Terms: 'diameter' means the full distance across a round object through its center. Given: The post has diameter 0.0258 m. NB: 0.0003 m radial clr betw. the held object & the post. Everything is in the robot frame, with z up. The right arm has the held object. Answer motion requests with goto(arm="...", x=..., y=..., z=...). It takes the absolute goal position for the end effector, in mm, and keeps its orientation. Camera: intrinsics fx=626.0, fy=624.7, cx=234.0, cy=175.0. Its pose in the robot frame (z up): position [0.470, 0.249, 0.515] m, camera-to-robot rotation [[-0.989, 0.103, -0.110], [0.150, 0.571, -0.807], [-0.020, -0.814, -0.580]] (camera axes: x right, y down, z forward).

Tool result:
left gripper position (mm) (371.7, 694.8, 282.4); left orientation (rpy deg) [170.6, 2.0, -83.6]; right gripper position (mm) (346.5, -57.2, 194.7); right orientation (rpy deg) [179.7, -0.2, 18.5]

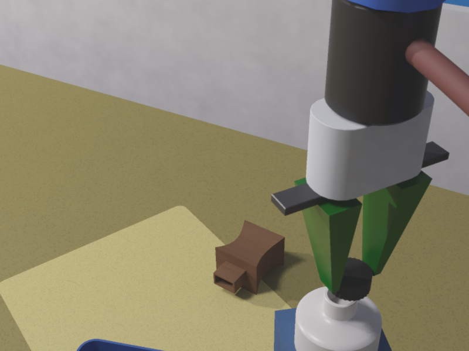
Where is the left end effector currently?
(371.7, 694.8, 282.4)
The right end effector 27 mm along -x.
goto(arm="right", x=319.5, y=-57.2, z=194.7)
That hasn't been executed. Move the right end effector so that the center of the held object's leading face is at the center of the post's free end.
goto(arm="right", x=346.3, y=-71.2, z=171.1)
